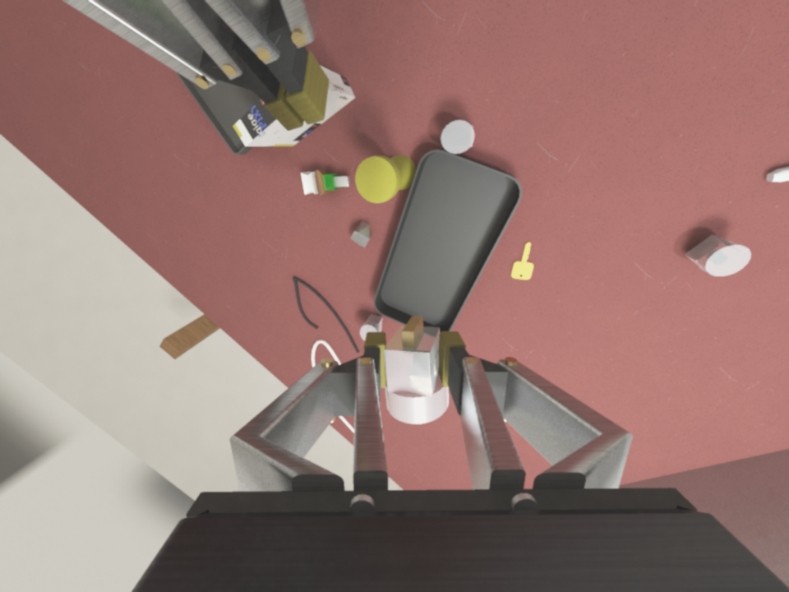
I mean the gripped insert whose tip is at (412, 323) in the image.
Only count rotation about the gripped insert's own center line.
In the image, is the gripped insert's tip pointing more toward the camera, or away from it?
toward
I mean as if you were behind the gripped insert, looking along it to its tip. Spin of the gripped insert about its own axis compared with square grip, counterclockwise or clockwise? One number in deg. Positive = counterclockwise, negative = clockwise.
18
